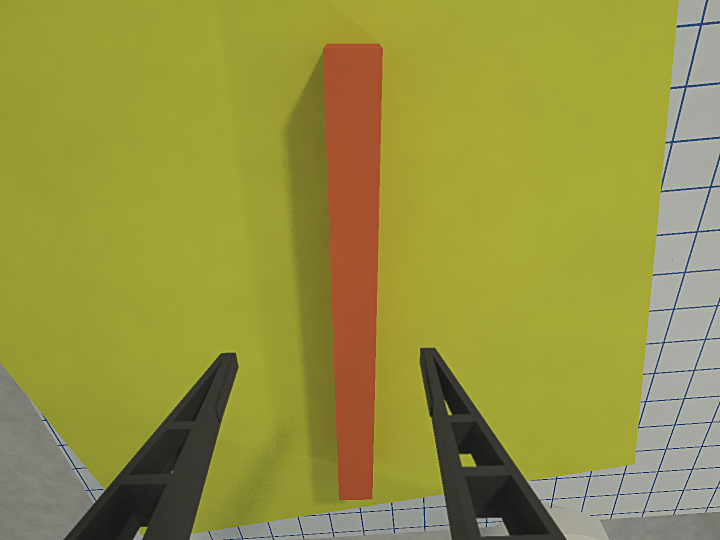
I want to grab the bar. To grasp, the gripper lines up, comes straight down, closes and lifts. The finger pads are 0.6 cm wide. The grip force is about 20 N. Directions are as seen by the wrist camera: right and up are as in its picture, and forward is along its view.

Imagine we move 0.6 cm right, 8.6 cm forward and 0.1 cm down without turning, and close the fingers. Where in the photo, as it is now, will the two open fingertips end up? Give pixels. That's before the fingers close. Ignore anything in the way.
(297, 326) and (409, 323)

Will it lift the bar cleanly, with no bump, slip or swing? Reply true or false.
true
